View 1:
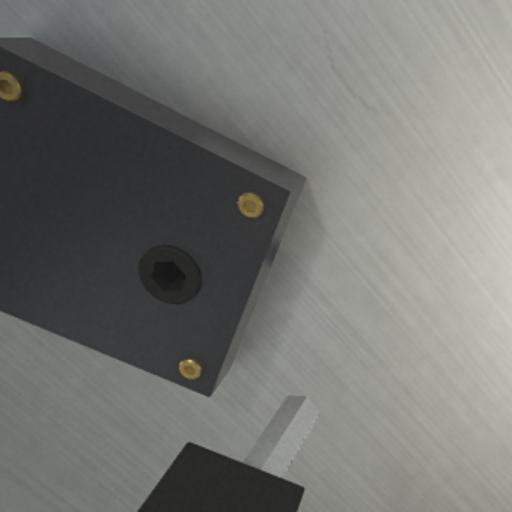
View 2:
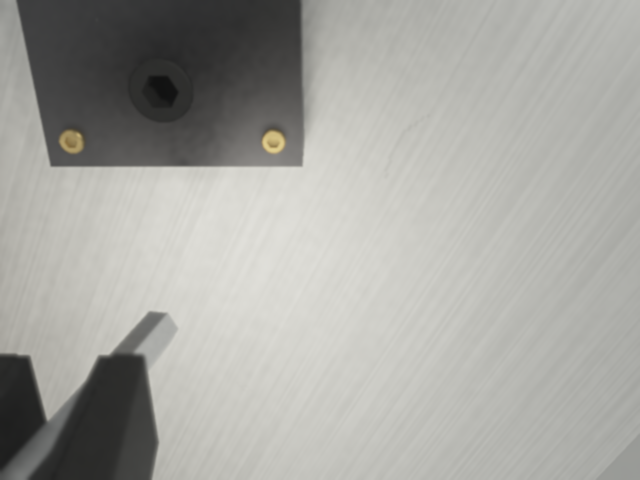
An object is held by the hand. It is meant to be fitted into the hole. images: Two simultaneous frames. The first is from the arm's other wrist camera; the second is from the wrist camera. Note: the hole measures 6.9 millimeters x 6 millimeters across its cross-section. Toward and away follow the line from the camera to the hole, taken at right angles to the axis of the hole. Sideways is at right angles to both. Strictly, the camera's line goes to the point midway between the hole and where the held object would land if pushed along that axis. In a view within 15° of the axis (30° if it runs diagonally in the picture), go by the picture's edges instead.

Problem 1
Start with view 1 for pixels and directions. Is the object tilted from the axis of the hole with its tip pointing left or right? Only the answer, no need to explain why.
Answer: right

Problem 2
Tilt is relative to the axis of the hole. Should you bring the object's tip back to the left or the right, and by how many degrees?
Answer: The left, 10°

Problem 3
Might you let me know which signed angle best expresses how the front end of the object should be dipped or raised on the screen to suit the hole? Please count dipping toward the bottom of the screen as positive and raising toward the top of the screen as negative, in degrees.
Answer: +6°

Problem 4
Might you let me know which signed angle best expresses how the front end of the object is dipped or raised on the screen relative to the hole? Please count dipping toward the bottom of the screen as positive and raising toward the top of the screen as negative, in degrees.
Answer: -6°

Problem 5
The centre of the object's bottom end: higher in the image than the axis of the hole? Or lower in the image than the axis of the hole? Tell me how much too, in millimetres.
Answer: lower, 13.3 mm

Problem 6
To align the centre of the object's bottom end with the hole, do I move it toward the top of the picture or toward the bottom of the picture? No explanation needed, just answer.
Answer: up

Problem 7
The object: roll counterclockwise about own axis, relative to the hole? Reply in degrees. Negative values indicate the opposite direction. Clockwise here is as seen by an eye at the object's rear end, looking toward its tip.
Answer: 0
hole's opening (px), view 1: [168, 276]
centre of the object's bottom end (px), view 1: [301, 408]
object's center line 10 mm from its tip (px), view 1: [276, 448]
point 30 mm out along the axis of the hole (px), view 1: [84, 343]
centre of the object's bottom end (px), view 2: [161, 325]
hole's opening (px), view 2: [160, 91]
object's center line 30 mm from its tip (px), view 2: [64, 440]
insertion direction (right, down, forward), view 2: [0.00, -0.46, 0.89]
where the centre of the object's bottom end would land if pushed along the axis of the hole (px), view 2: [190, 251]
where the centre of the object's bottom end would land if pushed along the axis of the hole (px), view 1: [332, 339]

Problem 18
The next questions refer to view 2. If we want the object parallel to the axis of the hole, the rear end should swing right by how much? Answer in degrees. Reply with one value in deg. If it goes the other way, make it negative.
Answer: 12

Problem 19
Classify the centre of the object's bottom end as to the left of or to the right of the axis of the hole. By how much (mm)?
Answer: right, 19.5 mm

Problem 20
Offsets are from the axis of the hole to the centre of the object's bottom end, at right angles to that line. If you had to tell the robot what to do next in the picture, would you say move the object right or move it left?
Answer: I'd say move it left.
